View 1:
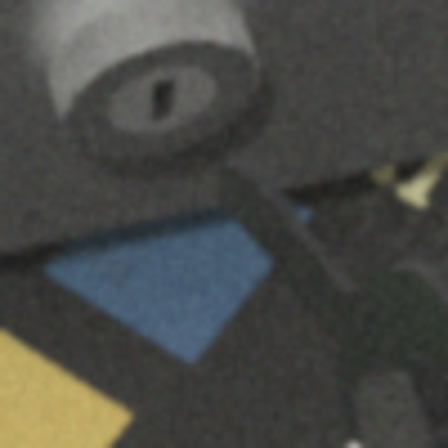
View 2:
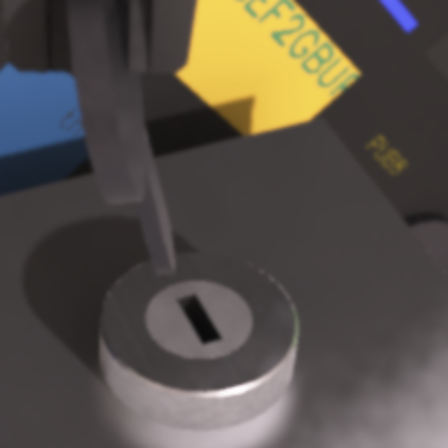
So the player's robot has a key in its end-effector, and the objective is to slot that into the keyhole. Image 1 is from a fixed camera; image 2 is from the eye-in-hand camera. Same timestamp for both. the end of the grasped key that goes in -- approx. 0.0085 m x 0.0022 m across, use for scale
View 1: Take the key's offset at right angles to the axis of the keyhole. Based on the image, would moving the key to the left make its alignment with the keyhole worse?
No
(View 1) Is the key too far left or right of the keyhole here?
right
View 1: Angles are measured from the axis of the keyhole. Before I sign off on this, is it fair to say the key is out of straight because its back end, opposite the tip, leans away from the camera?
No
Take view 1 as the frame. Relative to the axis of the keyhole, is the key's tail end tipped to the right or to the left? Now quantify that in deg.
18° right
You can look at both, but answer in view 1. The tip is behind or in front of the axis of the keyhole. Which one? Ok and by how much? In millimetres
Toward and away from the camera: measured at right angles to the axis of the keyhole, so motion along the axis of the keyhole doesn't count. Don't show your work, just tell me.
1 mm behind
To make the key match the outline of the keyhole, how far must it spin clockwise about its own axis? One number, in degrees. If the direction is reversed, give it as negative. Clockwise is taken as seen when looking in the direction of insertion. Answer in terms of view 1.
-21
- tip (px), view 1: (225, 165)
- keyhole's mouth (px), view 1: (162, 100)
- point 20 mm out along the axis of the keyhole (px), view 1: (204, 226)
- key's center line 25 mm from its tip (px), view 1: (330, 283)
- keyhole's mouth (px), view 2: (198, 318)
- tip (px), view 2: (166, 266)
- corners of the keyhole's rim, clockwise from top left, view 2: (175, 298), (195, 293), (222, 339), (202, 345)
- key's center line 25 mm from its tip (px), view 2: (137, 162)
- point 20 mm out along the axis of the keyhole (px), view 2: (206, 208)
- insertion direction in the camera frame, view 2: [0.01, 0.70, 0.72]
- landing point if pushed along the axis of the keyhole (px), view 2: (163, 329)
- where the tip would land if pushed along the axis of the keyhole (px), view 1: (200, 91)
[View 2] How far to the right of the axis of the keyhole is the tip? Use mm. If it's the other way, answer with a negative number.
-5
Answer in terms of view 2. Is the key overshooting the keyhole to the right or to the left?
left
